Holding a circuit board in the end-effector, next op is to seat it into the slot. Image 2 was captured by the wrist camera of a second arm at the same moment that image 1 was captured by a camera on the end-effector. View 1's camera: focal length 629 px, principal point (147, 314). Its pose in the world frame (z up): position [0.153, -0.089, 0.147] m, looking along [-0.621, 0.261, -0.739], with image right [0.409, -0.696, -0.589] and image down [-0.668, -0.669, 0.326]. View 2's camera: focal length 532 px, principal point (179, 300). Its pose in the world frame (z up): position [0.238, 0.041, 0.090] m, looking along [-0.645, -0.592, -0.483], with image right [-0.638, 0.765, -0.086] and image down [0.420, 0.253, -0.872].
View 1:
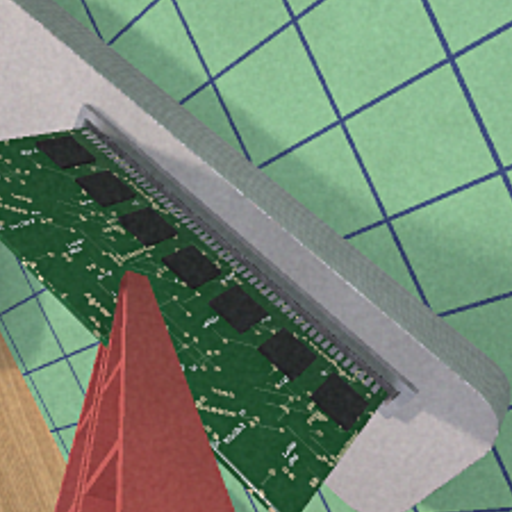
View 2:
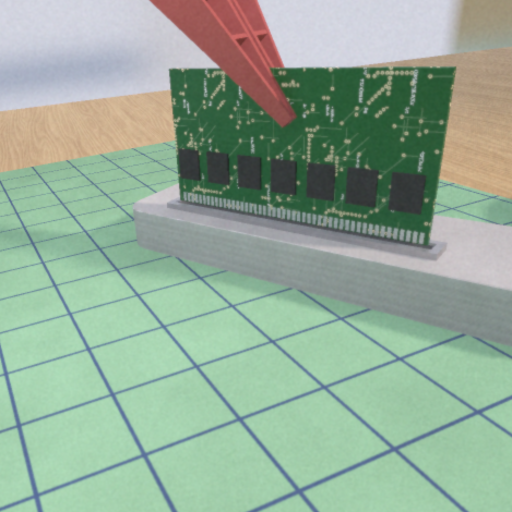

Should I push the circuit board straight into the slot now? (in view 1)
Yes. It's lined up and straight, so push it straight in.

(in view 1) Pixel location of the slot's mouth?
(223, 250)

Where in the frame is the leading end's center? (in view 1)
(223, 251)

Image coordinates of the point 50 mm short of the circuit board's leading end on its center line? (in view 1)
(85, 319)

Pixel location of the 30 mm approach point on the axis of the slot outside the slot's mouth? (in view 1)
(151, 287)

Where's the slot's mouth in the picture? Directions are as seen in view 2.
(286, 219)

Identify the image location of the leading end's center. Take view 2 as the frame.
(286, 219)

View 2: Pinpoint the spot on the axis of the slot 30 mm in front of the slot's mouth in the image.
(287, 135)

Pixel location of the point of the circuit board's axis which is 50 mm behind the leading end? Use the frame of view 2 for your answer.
(288, 70)

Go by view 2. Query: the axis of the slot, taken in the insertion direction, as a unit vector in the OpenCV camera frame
[0.09, 0.87, 0.48]

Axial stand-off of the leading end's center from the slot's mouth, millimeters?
0.2 mm

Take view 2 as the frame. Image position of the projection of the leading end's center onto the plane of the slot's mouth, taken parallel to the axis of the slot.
(286, 219)

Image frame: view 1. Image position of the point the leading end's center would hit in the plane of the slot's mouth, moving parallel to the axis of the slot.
(224, 250)
